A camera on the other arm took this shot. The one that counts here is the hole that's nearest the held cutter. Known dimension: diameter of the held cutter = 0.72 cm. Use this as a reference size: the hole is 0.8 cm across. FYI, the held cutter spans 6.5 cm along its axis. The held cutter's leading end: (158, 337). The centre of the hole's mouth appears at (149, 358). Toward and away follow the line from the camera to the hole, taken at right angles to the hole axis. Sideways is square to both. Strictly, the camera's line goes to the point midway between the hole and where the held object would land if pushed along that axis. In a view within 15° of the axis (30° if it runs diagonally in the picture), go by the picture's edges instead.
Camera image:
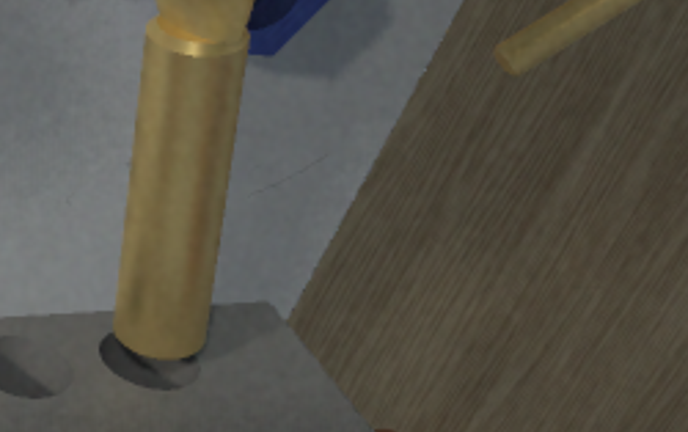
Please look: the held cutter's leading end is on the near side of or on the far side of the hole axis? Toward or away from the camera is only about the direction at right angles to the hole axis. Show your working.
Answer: Leading end at (158, 337), hole at (149, 358)
Gap along the axis ≈ 1.2 mm
Pushed straight in, it lands at (155, 349)
Its miss has a component of 10.4 px to the far side
Scale that way ≈ 7.12 px/mm
Offset = 10.4 / 7.12 = 1.5 mm
So: Far side
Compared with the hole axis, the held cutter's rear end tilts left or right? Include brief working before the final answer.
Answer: Leading end at (158, 337)
20 mm back along its center line: (184, 131)
If it were straight, that would be at (209, 129)
The difference has a component of 23.6 px left
At about 14.01 px/mm, that's 23.6 / 14.01 = 1.7 mm
Its rear end leans asin(1.7 / 20) = 5° that way, so its leading end points right
So: Left
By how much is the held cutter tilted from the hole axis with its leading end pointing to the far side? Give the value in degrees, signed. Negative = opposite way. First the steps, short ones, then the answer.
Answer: If it were straight, the held cutter would be seen about 55° from end-on
It's seen about 52° from end-on
Its rear end leans 55 - 52 = 3° to the near side, so its leading end points to the far side
So: 3
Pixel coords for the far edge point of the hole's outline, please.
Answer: (156, 331)
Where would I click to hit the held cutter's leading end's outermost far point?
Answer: (163, 316)
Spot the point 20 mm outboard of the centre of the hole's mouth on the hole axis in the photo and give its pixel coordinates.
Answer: (200, 151)
